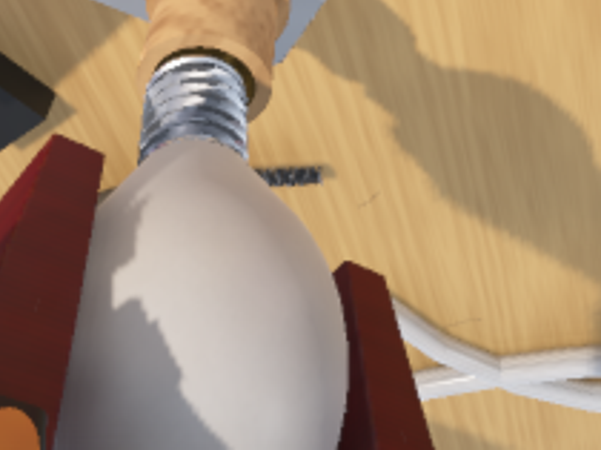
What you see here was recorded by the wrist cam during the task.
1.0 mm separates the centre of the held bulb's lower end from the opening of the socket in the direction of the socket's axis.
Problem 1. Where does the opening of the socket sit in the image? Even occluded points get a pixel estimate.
(203, 85)
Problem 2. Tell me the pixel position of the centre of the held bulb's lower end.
(196, 90)
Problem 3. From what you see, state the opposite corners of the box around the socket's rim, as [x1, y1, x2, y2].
[152, 46, 255, 121]
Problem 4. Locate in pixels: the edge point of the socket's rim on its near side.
(210, 47)
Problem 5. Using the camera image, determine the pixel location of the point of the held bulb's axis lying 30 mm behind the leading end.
(186, 329)
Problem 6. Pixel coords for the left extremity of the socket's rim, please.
(152, 76)
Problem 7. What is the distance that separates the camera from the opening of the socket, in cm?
11.0 cm
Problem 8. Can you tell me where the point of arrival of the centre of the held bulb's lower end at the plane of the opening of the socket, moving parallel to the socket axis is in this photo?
(197, 84)
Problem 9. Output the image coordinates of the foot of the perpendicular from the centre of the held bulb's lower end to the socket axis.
(202, 91)
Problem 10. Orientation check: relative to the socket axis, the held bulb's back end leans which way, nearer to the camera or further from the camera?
Nearer
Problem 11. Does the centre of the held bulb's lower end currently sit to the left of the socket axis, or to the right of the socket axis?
Left
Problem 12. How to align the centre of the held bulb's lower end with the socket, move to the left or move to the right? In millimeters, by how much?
Right, 1 mm
